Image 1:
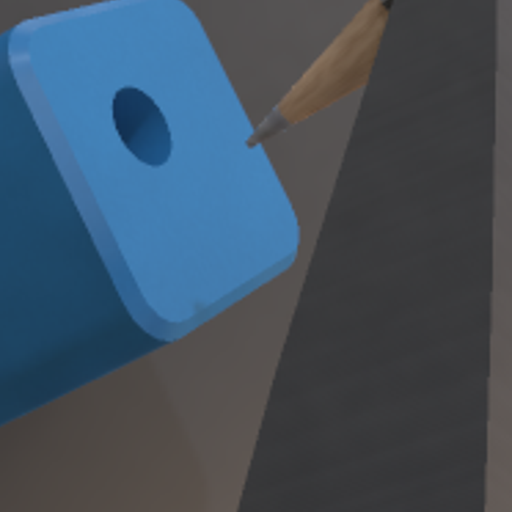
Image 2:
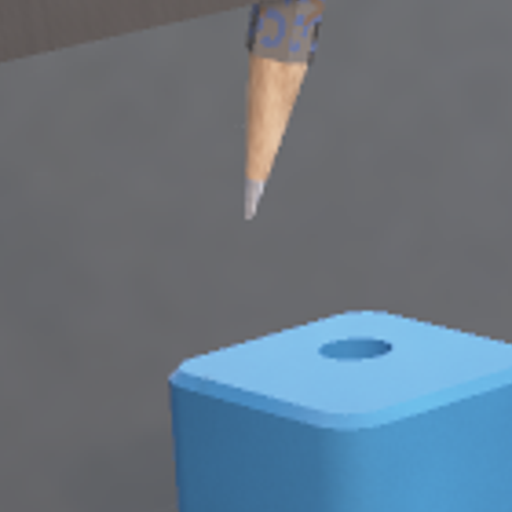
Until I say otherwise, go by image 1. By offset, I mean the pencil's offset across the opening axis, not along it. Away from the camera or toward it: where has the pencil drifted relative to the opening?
Toward it

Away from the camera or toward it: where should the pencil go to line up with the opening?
Away from it

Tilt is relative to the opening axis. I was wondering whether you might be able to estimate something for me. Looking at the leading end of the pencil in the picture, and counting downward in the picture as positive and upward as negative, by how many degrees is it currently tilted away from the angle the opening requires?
+10.3°

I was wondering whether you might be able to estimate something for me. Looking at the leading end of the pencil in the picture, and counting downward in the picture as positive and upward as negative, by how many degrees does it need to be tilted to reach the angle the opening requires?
-10.3°

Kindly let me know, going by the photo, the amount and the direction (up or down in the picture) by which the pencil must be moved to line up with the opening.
Up, 6.9 mm

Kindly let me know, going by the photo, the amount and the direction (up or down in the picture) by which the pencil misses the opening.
Down, 6.9 mm

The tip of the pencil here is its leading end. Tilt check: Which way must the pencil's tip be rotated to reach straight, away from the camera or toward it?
The tip must be rotated 9.4° away from the camera.

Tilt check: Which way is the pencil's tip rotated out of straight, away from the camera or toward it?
The tip is rotated 9.4° toward the camera.
